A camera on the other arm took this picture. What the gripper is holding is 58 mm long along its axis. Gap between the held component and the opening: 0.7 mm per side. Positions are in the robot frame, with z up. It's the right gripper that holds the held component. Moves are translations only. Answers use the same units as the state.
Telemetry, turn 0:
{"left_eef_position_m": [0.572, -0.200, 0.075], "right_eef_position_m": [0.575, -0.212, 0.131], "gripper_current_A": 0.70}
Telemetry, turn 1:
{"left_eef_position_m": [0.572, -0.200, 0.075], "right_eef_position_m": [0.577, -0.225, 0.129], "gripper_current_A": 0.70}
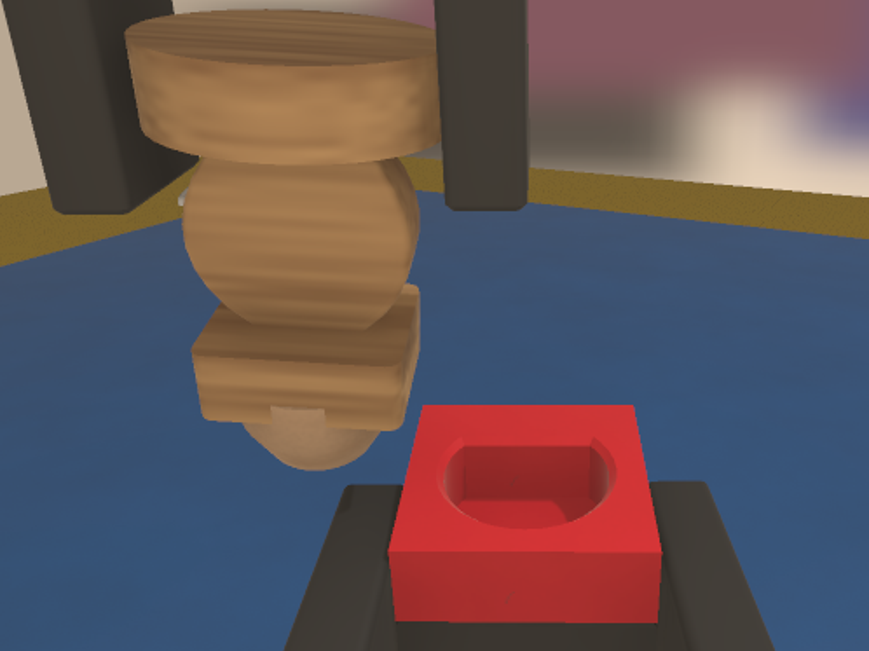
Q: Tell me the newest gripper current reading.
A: 0.70 A

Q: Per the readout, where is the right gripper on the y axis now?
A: -0.225
